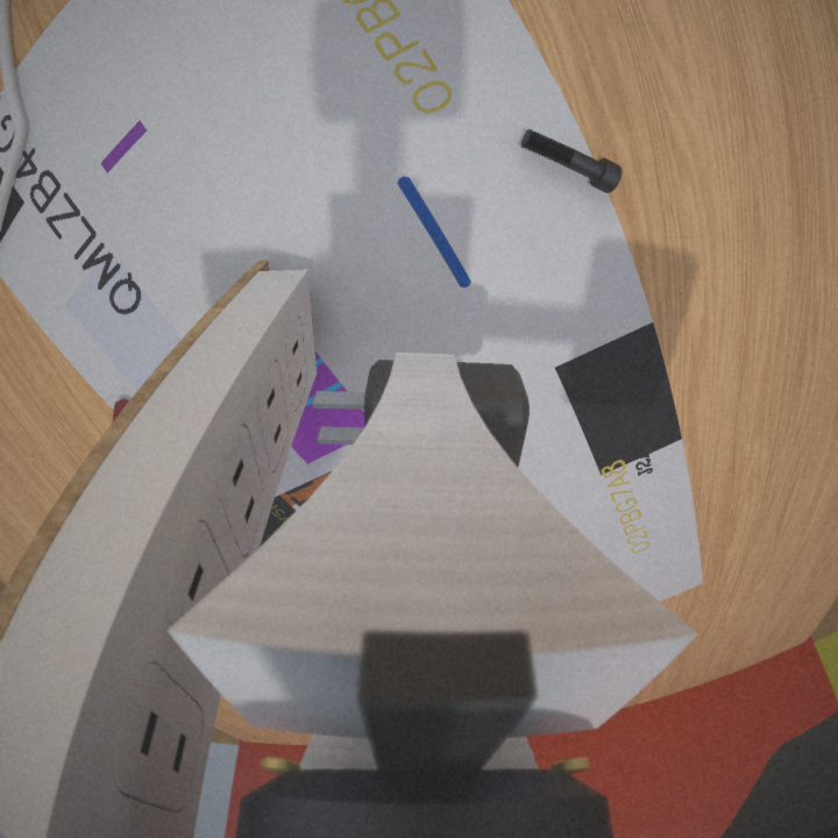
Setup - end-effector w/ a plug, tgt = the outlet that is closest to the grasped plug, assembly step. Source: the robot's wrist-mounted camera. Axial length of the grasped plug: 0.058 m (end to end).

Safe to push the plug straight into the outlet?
Yes. It's lined up and straight, so slide it straight in.
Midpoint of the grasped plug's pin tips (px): [316, 417]
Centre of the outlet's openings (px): [274, 416]
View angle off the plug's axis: 78°
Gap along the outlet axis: 12.7 mm
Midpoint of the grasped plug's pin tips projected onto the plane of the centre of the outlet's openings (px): [274, 416]
